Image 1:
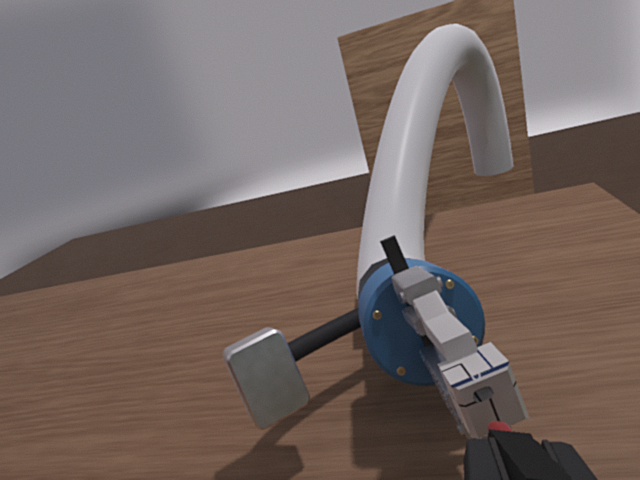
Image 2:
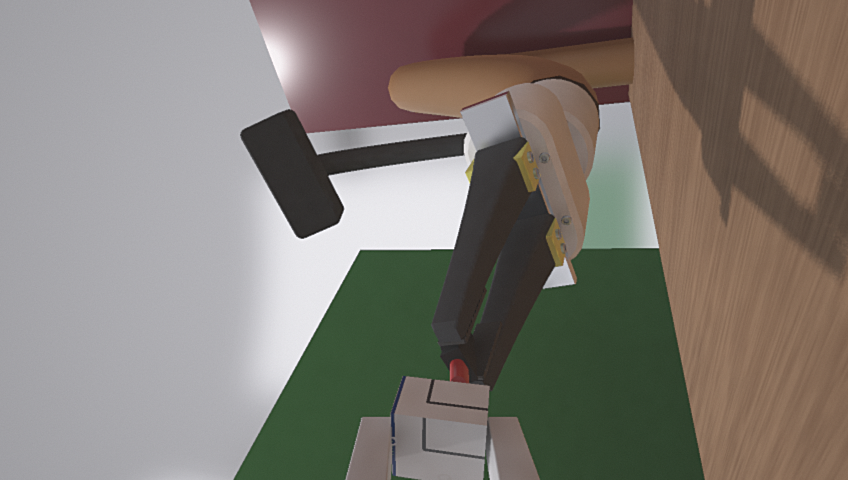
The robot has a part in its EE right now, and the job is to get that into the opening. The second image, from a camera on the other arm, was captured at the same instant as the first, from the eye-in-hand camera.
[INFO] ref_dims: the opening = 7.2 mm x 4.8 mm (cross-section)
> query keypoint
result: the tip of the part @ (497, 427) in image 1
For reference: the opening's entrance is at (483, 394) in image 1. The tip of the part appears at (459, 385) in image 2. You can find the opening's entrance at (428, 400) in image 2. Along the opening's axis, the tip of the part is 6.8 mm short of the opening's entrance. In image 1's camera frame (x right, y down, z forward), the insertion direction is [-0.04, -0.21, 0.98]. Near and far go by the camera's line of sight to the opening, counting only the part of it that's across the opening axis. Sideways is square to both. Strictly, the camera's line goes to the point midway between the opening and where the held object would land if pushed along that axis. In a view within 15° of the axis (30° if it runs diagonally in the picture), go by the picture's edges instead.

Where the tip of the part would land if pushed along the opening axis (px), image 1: (488, 415)

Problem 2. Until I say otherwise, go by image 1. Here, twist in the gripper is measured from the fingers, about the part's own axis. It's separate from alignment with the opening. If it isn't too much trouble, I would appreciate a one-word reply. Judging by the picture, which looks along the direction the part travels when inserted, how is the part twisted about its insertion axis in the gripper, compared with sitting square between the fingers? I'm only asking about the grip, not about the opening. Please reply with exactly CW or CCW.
CW

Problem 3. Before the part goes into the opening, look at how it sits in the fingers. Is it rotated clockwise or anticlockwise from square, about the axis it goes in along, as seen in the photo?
It's rotated clockwise from square.

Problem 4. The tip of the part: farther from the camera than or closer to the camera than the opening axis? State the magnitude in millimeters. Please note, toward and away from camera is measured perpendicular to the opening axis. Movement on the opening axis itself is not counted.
7.8 mm farther

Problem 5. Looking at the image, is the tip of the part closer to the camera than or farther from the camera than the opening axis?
Farther

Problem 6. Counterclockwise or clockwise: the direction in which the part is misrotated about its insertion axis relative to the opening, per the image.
clockwise
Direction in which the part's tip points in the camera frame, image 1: [-0.01, -0.10, 1.00]
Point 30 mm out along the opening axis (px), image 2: (442, 339)
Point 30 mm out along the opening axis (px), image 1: (529, 456)
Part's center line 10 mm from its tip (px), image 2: (459, 363)
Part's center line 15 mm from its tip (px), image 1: (519, 454)
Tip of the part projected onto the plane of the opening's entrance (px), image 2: (457, 401)

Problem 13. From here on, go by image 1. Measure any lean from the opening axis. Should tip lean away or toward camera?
toward

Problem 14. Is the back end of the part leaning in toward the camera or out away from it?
toward
